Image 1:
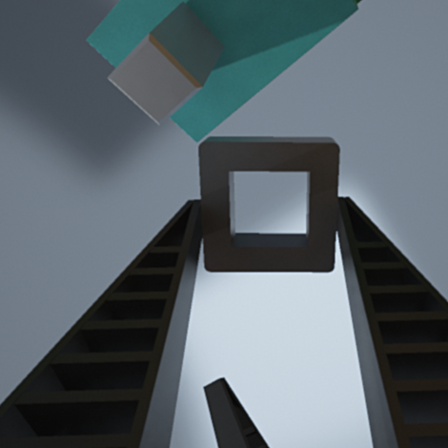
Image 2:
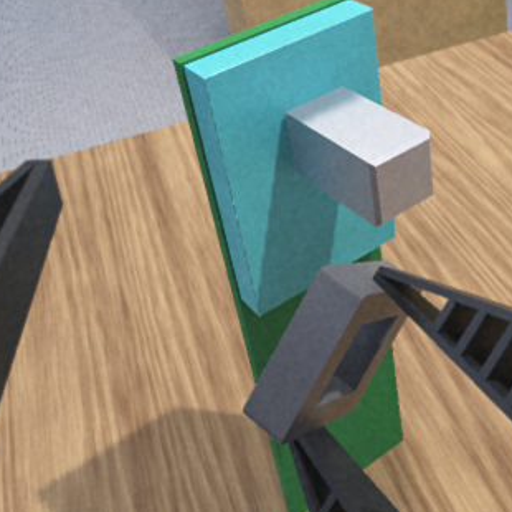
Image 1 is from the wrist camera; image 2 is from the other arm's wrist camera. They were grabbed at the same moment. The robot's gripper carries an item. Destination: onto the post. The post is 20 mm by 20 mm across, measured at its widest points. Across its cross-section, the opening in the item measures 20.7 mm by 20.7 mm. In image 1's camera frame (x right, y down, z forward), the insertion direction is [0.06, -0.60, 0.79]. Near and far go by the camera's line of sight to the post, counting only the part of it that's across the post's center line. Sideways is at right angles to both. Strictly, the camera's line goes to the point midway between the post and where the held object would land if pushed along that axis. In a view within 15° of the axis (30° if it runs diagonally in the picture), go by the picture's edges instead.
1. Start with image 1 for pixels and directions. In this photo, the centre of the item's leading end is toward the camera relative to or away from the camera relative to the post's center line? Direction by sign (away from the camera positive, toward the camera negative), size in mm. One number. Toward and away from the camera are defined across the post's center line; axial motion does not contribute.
9.0

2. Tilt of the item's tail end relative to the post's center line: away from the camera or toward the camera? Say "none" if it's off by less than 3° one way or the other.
toward

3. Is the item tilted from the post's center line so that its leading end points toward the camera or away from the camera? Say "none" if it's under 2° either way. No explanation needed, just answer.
away

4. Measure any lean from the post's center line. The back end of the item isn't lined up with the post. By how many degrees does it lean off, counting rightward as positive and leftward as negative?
-5°

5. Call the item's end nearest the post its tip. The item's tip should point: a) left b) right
a

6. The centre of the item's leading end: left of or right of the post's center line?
right

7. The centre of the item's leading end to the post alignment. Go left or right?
left

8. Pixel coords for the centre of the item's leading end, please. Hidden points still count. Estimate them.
(270, 199)

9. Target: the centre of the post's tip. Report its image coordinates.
(153, 84)

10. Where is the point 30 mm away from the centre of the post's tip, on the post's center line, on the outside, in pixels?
(115, 133)

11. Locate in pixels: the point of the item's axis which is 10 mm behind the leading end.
(269, 209)

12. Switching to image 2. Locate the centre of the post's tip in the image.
(405, 181)

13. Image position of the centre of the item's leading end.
(319, 330)

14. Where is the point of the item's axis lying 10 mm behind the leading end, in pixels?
(354, 357)

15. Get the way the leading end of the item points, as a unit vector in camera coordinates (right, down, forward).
[-0.77, -0.49, 0.40]

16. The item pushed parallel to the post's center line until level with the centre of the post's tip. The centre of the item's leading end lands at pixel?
(273, 289)

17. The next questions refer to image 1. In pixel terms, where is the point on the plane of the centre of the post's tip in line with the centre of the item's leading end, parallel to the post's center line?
(275, 163)

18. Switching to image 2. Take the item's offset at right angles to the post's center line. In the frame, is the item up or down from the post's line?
It's down from the line in the frame.

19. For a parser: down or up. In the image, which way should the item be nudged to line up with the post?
up
